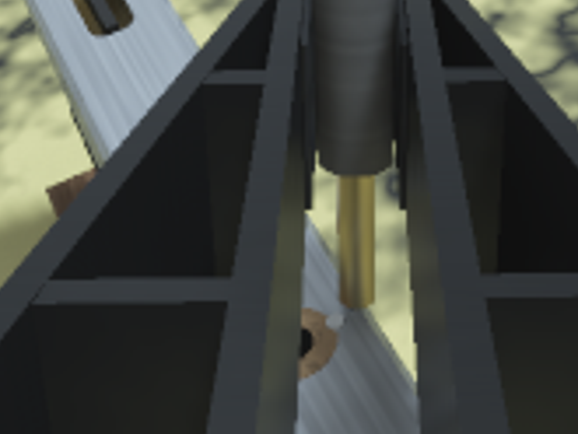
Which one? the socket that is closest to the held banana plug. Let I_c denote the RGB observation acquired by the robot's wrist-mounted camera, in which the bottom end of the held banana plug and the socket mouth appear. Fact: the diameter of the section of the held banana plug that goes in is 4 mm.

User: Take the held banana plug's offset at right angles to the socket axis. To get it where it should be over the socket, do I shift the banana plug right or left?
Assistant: left
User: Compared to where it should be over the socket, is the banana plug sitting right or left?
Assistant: right
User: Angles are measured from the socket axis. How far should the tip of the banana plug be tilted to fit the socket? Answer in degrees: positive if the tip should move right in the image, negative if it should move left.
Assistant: +13°
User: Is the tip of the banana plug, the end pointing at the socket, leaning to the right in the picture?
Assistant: No
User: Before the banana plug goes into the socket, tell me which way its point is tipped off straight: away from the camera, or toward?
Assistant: Toward
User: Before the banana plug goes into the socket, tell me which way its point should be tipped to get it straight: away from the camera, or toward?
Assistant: Away
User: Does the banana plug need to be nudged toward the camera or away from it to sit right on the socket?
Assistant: Toward it
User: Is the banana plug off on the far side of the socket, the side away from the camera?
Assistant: Yes
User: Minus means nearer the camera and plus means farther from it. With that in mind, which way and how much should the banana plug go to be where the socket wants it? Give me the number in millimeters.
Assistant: -2.3 mm
